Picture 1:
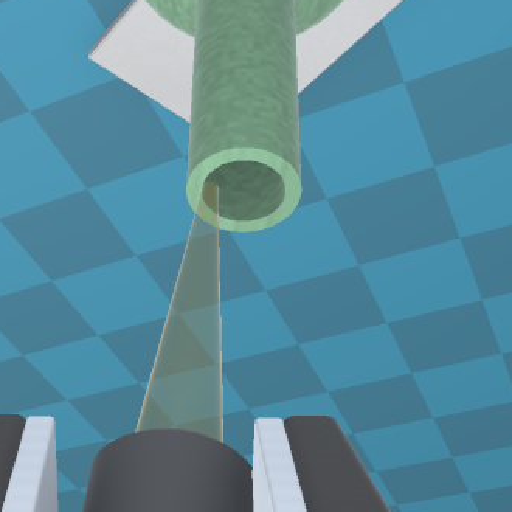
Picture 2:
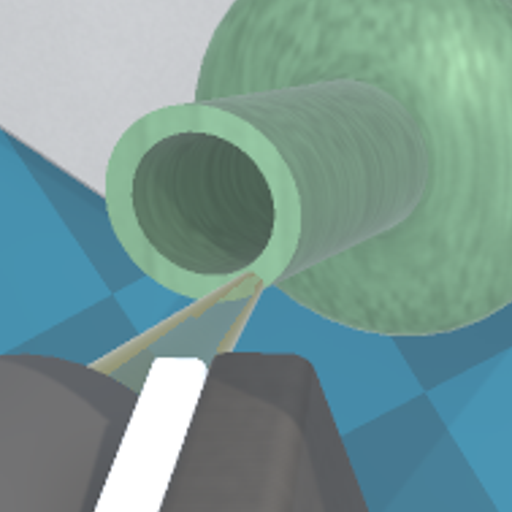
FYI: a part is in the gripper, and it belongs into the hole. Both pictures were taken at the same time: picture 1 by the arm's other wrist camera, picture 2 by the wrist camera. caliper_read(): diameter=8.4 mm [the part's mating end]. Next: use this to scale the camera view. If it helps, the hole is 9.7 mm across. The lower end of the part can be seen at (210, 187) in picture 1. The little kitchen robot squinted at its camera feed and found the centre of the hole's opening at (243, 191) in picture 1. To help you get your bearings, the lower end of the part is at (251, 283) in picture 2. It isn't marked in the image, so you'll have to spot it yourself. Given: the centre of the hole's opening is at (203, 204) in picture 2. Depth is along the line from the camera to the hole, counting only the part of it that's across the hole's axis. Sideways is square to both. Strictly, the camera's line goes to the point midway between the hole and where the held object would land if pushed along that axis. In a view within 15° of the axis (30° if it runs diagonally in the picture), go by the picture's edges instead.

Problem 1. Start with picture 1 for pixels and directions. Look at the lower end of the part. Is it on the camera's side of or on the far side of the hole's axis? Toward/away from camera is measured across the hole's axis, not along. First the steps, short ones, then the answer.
Picture 1: leading end at (210, 187), hole at (243, 191)
Picture 2: leading end at (251, 283), hole at (203, 204)
Let g be the gap along the axis, d the offset away from picture 1's camera, and s the offset to the right in picture 1
s ≈ -3.8 mm
In picture 1 it looks -0.5 mm out along the axis: 0.7 g + 0.72 d + 0.02 s = -0.5
In picture 2 it looks 5.7 mm across the axis (down is positive): -0.97 d - 0.24 s = 5.7
Solving: g = 4.5 mm, d = -4.9 mm
So: Camera's side
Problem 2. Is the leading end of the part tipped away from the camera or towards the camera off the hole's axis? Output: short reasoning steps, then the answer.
If it were straight, the part would be seen about 44° from end-on
It's seen about 38° from end-on
Its tail end leans 44 - 38 = 6° towards the camera, so its leading end points away from the camera
So: Away
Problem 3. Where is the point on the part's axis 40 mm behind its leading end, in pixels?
(173, 481)
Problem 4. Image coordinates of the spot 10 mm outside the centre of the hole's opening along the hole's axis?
(242, 255)
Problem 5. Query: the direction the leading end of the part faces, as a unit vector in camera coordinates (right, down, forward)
[0.11, -0.75, 0.65]
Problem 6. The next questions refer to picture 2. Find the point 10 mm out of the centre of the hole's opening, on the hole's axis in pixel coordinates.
(151, 221)
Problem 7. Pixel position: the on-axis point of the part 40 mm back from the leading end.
(54, 494)
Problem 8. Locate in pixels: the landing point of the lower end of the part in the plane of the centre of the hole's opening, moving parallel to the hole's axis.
(270, 274)
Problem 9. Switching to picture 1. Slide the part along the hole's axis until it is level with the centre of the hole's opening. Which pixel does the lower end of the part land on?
(211, 159)
